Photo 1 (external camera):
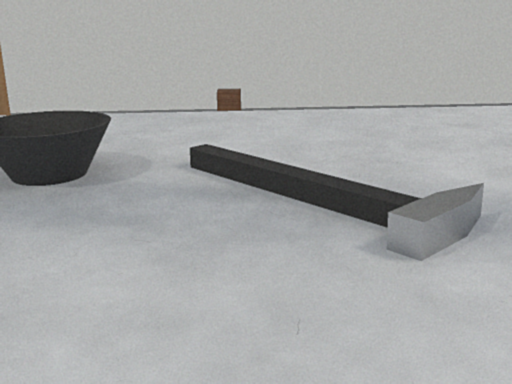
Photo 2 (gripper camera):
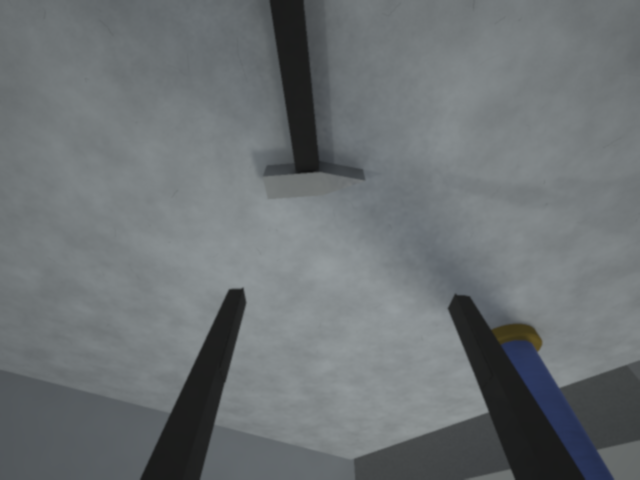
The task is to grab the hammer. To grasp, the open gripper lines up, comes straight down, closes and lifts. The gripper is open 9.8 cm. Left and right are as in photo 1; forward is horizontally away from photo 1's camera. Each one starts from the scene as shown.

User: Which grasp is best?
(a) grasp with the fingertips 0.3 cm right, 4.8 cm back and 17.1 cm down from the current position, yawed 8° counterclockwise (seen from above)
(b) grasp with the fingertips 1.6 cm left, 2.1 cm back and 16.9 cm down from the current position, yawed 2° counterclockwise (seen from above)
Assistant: (b)
